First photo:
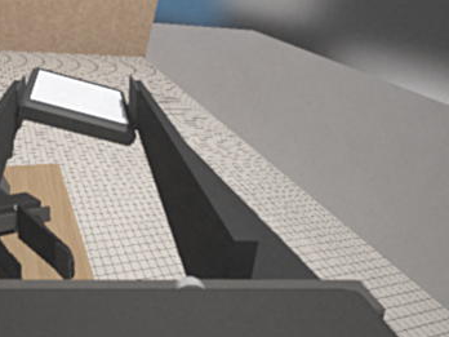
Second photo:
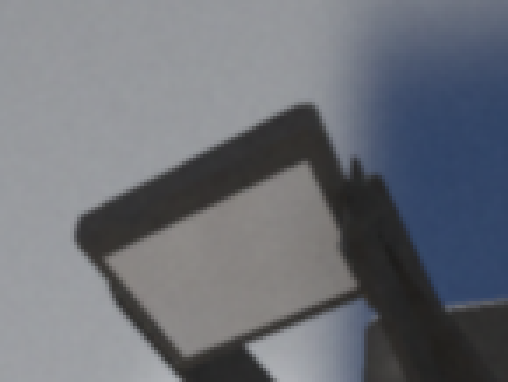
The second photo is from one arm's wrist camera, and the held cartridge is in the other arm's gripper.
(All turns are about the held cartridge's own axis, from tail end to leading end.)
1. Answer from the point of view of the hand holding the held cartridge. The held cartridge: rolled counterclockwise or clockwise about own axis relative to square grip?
clockwise
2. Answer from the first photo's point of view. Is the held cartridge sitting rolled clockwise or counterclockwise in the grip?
clockwise
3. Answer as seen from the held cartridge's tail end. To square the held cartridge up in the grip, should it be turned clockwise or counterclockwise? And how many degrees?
counterclockwise, 16.2°
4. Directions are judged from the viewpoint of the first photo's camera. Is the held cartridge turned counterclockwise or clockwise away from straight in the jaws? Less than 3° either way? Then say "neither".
clockwise
